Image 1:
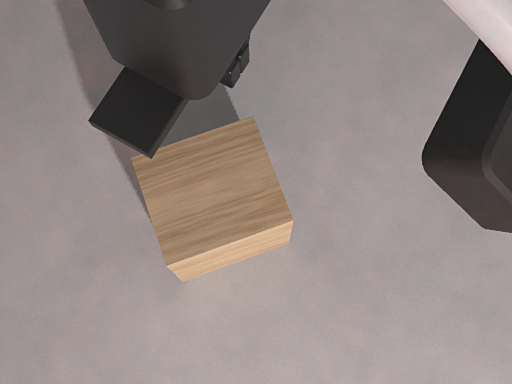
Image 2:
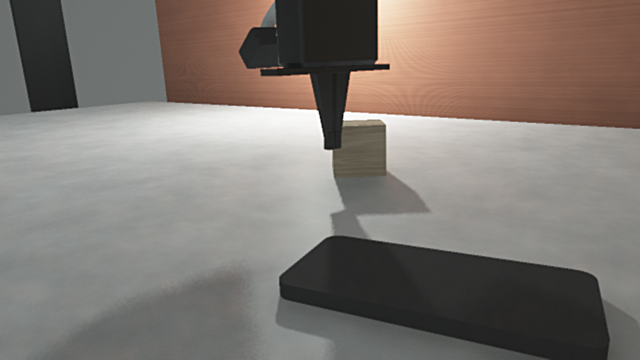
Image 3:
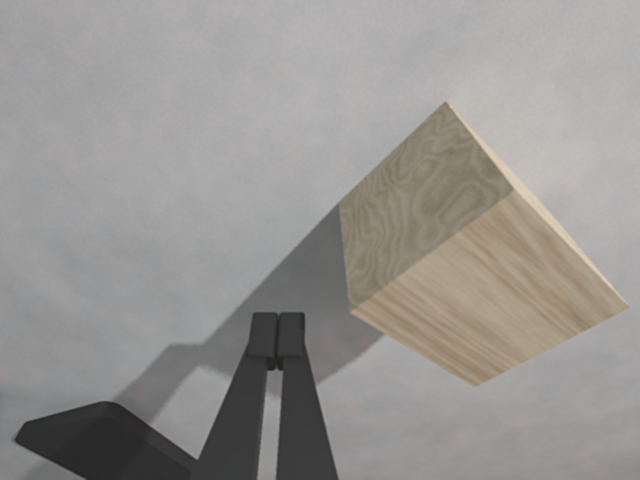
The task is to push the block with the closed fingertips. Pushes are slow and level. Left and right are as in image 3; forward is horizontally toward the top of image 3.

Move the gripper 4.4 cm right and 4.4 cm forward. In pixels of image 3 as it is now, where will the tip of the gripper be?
(443, 200)

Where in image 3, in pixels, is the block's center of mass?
(460, 245)

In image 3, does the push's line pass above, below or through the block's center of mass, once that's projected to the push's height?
Above it

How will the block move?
It slides, and turns clockwise by about 45° (seen from above).

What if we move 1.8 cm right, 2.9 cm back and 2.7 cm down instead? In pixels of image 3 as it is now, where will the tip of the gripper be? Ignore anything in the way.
(329, 314)

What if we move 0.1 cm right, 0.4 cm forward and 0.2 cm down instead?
(282, 305)

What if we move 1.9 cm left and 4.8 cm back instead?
(237, 400)
